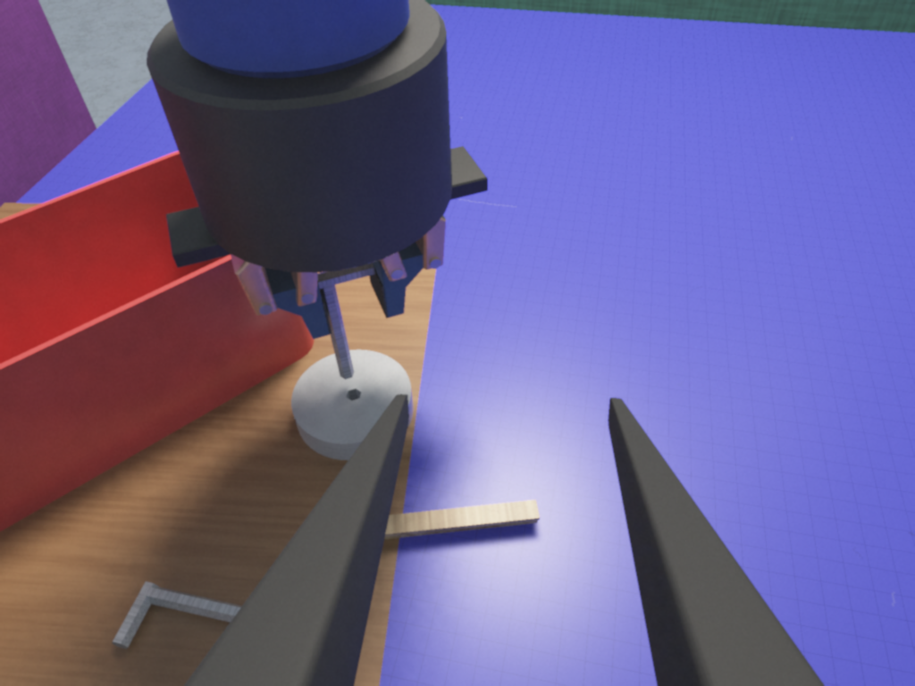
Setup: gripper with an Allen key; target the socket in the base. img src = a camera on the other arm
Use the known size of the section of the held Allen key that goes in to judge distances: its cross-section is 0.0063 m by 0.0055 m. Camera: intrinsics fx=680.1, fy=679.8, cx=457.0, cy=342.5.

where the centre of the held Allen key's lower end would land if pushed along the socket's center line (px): (349,386)
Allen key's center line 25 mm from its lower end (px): (337,333)
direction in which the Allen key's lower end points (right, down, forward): [0.04, 0.71, 0.70]
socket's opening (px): (353,394)
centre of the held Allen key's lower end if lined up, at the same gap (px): (351,383)

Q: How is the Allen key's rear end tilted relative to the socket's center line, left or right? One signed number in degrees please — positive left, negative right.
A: 0

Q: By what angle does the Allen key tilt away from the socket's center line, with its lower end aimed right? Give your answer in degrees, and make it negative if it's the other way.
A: 0

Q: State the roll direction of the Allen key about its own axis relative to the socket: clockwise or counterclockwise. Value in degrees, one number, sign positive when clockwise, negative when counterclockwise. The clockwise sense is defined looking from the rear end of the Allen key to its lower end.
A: 0

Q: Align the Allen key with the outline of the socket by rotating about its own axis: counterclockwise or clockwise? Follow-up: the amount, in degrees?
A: 0°
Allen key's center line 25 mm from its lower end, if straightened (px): (338,335)

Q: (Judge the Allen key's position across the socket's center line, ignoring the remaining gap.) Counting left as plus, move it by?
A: -1 mm

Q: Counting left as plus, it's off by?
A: 1 mm

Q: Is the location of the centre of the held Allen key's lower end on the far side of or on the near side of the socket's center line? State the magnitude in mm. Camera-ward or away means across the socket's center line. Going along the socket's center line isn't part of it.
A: 5 mm to the far side

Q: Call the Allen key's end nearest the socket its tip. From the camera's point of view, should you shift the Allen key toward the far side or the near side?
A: The near side
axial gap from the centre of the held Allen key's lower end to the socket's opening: 8 mm
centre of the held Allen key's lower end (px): (347,374)

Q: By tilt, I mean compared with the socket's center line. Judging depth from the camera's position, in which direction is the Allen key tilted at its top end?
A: Away from the camera's position

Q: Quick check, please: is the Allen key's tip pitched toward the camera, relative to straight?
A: Yes
